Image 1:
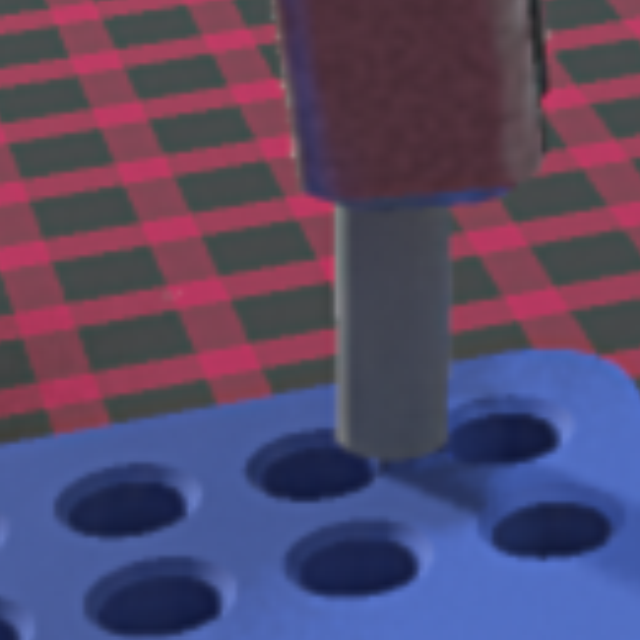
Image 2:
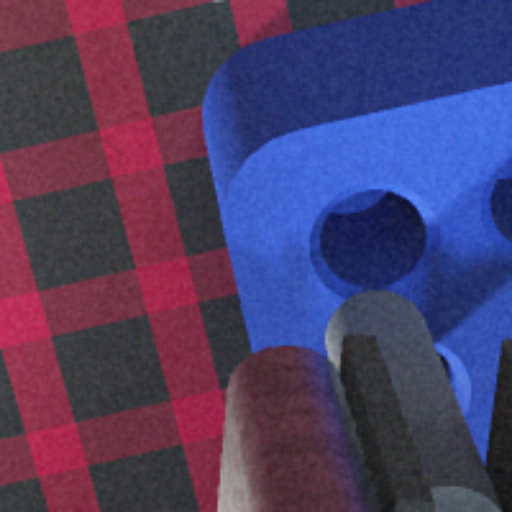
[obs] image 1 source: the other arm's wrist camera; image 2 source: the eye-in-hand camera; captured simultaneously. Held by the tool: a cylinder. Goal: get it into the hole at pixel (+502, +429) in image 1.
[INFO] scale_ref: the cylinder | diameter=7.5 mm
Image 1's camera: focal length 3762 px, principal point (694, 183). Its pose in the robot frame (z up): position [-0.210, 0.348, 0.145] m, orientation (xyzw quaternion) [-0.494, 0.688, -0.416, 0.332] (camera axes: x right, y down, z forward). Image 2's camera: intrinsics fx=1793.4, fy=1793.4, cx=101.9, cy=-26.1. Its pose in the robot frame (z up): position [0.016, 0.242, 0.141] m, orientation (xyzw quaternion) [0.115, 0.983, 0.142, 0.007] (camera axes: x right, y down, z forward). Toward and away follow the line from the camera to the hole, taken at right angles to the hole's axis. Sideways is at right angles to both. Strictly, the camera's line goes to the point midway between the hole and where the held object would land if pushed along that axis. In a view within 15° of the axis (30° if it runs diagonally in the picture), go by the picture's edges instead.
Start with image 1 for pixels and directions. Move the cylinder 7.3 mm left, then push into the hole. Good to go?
Not yet. That move goes the wrong way. Tilt the cylinder's rear end 5° left, pivoting on its tip. Move the cylinder 7.3 mm right. Then slide it straight in.
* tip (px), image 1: (393, 433)
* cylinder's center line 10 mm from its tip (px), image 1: (392, 299)
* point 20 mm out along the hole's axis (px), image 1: (481, 162)
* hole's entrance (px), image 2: (375, 244)
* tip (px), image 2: (376, 337)
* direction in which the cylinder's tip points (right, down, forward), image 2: [0.01, -0.20, 0.98]
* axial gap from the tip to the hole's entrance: 0.5 mm
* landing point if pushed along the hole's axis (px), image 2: (375, 334)
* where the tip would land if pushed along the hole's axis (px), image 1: (393, 439)
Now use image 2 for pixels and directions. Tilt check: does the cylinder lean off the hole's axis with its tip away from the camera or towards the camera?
away
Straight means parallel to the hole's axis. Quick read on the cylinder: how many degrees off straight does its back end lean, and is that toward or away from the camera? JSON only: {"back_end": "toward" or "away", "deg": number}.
{"back_end": "toward", "deg": 5}
